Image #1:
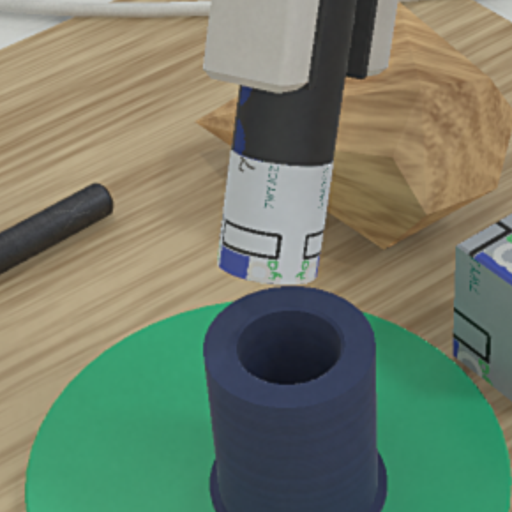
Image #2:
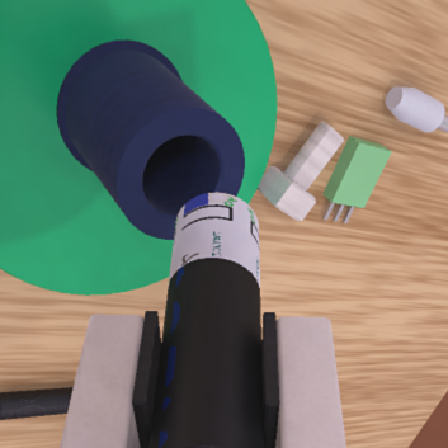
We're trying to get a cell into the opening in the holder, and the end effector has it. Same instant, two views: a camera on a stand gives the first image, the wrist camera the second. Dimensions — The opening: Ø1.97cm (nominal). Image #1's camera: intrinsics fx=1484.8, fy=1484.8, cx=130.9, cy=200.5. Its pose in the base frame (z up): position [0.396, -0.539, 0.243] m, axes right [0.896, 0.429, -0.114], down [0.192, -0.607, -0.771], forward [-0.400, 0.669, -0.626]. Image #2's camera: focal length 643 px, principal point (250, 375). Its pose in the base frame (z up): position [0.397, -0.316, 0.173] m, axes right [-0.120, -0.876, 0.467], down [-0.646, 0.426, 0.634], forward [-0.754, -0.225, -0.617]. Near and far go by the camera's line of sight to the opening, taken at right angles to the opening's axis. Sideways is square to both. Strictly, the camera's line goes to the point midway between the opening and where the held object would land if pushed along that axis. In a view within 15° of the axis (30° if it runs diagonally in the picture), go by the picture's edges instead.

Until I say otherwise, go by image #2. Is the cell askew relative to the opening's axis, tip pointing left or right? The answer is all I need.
Right
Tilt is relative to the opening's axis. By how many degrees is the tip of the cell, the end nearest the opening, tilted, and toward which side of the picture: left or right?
25° to the right
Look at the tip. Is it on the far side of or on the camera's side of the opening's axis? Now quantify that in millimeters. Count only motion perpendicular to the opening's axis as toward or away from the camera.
Far side, 3.0 mm
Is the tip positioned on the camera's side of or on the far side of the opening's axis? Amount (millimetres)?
Far side, 3.0 mm
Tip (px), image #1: (266, 270)
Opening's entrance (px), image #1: (288, 344)
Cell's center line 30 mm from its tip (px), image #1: (288, 109)
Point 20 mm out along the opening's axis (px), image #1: (283, 265)
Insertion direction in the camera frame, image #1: [0.11, 0.77, 0.63]
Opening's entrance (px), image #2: (183, 178)
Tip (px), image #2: (217, 227)
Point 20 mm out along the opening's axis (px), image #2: (221, 219)
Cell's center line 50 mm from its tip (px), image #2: (208, 405)
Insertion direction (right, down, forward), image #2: [-0.47, -0.63, 0.62]
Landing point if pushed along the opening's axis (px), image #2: (185, 191)
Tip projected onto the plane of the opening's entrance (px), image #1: (271, 338)
